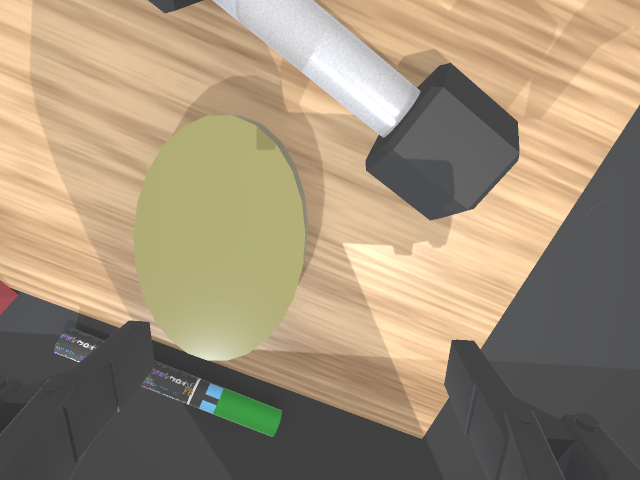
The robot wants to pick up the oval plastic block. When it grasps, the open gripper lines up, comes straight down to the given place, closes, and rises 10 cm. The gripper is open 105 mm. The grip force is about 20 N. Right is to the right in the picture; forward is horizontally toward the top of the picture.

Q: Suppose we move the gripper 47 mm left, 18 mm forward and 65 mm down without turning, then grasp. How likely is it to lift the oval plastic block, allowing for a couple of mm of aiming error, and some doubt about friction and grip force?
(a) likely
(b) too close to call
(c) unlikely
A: b
